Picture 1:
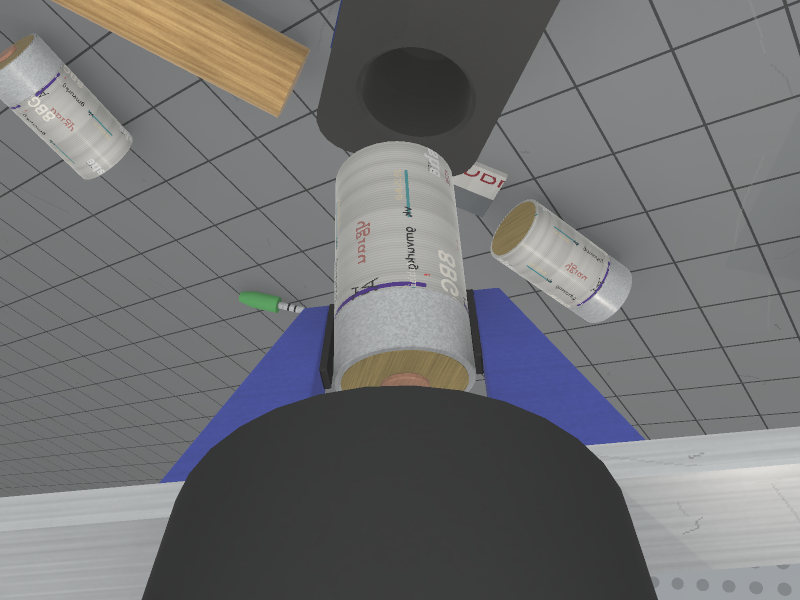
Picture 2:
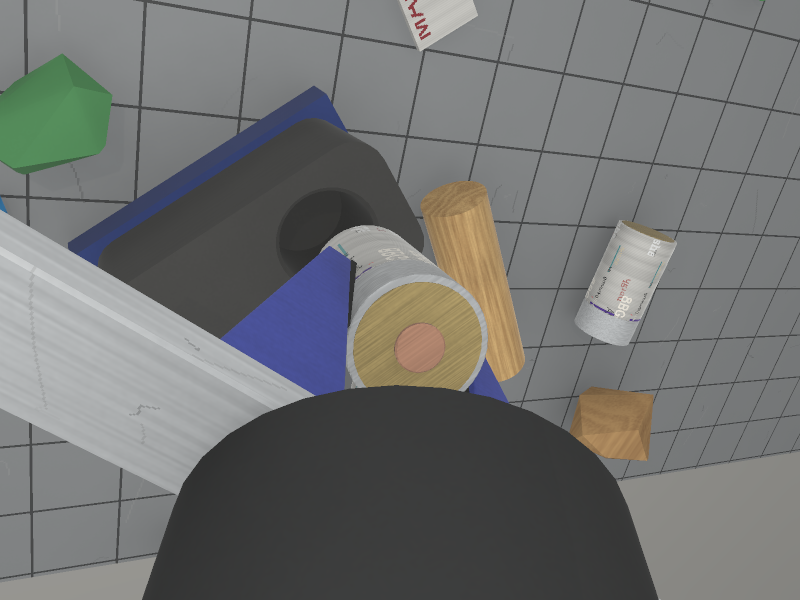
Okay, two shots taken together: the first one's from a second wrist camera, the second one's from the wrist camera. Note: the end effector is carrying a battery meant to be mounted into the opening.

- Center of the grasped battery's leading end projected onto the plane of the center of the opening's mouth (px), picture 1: (411, 97)
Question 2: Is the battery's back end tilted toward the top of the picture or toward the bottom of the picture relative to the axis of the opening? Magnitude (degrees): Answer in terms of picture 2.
7° up
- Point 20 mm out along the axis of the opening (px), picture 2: (351, 264)
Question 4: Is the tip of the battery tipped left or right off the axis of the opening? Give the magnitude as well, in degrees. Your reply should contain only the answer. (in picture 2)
8° right
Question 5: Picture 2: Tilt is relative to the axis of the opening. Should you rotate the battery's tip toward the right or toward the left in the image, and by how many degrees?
Toward the left, 8°
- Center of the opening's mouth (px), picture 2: (329, 240)
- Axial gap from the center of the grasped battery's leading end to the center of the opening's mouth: 28.9 mm
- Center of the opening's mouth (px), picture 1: (415, 97)
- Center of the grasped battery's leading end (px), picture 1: (394, 183)
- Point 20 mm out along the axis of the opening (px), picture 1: (403, 155)
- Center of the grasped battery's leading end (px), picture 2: (365, 278)
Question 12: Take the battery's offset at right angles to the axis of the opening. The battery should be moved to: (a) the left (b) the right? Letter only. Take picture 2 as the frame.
a
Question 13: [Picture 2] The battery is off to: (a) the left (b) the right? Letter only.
b
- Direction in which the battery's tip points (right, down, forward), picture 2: [-0.23, -0.27, 0.94]
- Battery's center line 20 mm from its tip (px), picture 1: (398, 254)
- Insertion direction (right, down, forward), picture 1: [0.14, -0.82, 0.55]
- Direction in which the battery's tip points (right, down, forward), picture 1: [-0.04, -0.82, 0.57]
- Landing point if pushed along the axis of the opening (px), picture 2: (331, 242)
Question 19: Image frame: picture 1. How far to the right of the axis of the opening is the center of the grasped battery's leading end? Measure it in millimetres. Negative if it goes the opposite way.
-0.9
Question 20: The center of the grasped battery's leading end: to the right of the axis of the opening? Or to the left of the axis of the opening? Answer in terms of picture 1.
Left
